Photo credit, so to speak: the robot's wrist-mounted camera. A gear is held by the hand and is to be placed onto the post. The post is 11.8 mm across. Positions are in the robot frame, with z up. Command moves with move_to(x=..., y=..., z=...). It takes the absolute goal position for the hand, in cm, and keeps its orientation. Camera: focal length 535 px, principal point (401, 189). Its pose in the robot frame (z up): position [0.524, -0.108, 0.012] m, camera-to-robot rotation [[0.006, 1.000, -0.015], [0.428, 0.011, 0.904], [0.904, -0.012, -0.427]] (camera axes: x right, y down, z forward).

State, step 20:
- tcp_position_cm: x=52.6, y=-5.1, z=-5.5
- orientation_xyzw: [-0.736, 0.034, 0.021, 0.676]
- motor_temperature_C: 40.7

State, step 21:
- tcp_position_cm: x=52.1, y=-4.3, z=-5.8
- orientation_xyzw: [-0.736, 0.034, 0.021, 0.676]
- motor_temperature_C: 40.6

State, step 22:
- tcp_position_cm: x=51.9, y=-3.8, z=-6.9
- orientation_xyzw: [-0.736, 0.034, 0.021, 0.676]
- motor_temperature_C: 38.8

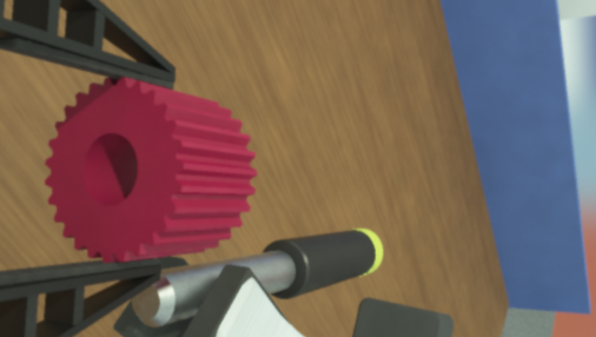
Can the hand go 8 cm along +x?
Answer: move_to(x=59.9, y=-3.8, z=-6.9)
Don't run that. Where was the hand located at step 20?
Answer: x=52.6, y=-5.1, z=-5.5
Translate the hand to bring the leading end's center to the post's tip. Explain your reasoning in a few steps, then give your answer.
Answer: Now at x=51.9, y=-3.8, z=-6.9
Move by x=2.6, y=0.1, z=-1.4
x: 51.9 + 2.6 = 54.5
y: -3.8 + 0.1 = -3.7
z: -6.9 - 1.4 = -8.3
Answer: move_to(x=54.5, y=-3.7, z=-8.3)
